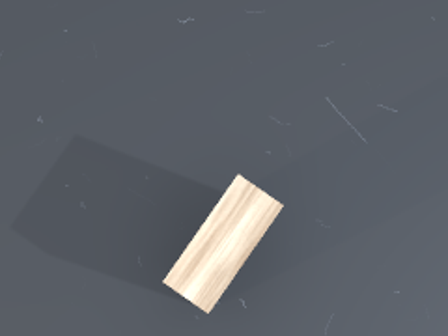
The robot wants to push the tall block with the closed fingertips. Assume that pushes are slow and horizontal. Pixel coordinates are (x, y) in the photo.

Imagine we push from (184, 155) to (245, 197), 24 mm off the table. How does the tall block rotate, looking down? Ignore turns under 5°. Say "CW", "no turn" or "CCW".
CW
